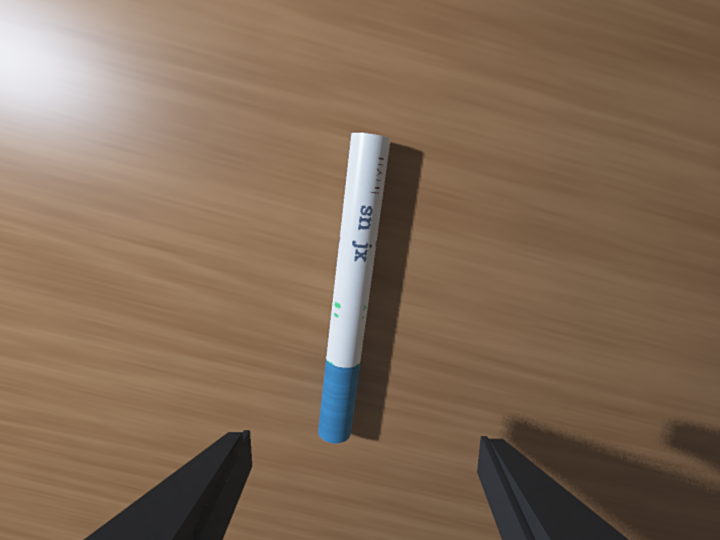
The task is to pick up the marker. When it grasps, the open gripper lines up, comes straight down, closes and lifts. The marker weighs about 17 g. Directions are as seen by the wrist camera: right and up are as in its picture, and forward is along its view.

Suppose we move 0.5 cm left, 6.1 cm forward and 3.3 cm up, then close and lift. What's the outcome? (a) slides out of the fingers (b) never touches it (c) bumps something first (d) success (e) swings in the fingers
a

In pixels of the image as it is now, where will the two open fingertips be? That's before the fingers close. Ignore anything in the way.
[280, 308] and [423, 311]

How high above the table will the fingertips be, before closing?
1.3 cm

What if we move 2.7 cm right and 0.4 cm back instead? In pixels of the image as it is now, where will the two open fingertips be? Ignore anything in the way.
[349, 454] and [585, 460]

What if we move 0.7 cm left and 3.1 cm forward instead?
[257, 407] and [431, 411]

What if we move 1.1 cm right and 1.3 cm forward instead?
[299, 428] and [501, 433]
